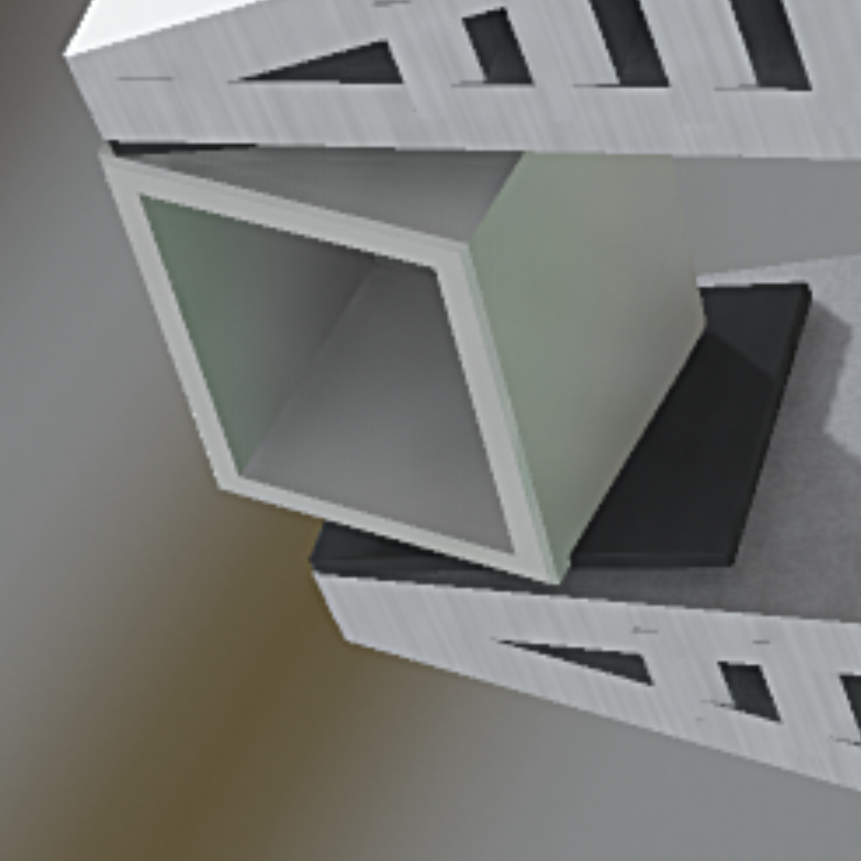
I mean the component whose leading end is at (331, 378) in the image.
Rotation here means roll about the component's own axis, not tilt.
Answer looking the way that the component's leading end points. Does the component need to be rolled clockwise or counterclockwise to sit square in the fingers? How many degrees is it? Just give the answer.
9.7° clockwise
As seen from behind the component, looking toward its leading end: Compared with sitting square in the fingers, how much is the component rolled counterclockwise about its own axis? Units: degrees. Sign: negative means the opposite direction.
9.7
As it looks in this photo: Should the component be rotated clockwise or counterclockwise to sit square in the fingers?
Counterclockwise
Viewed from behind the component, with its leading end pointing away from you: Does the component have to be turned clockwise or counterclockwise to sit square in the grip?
Clockwise
